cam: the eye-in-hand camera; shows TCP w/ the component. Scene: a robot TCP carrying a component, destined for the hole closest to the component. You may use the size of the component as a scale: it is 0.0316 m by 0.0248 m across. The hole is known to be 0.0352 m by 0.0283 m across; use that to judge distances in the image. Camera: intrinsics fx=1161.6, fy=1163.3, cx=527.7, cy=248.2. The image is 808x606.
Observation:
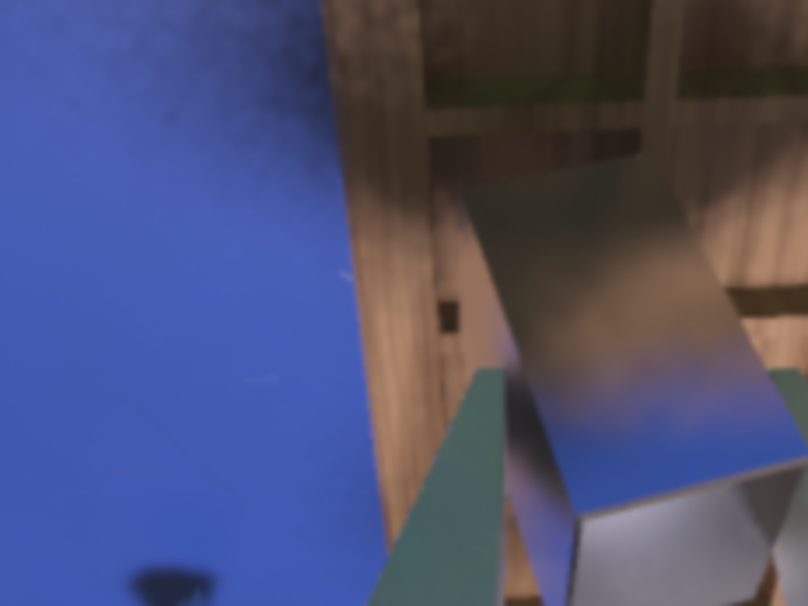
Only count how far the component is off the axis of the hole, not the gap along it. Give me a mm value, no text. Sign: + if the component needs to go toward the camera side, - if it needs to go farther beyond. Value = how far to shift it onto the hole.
-4.1
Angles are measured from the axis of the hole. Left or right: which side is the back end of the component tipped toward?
Right
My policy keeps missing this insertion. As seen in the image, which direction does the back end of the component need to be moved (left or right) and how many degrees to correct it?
Left, 11 degrees
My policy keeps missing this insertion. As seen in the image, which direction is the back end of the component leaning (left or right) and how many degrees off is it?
Right, 11 degrees
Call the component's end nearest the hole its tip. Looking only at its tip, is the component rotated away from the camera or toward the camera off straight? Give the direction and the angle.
Toward the camera, 11°
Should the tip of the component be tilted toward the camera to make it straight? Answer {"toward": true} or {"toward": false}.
{"toward": false}
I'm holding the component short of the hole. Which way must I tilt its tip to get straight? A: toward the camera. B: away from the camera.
B
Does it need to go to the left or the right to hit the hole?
left
